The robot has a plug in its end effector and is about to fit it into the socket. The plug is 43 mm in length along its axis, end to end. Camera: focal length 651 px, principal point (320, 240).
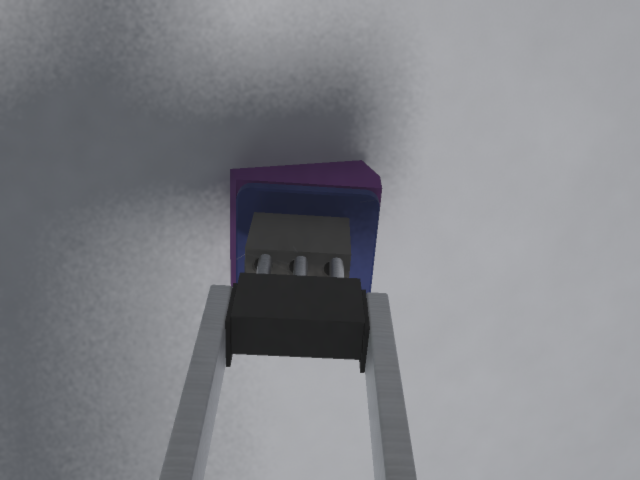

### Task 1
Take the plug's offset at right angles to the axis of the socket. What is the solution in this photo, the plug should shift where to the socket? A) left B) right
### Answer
A
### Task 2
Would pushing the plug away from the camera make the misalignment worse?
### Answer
No
